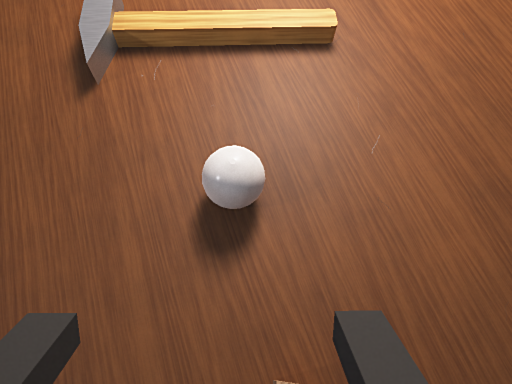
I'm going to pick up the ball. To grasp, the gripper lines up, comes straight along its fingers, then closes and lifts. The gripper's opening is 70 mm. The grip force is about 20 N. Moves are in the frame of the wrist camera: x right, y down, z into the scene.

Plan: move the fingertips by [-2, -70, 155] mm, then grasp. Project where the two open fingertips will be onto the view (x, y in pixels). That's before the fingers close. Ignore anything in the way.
[183, 144] and [283, 144]

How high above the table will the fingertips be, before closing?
41 mm

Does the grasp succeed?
No
